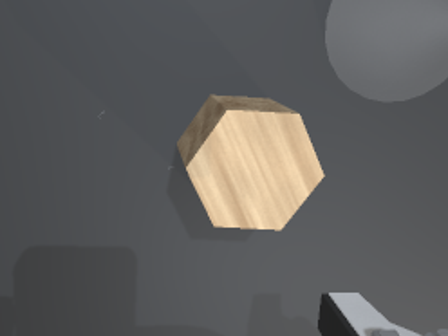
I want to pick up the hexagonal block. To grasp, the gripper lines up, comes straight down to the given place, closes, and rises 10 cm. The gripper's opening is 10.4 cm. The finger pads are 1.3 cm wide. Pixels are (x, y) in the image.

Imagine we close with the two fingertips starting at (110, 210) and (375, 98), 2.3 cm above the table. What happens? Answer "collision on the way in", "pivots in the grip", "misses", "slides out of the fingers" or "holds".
holds
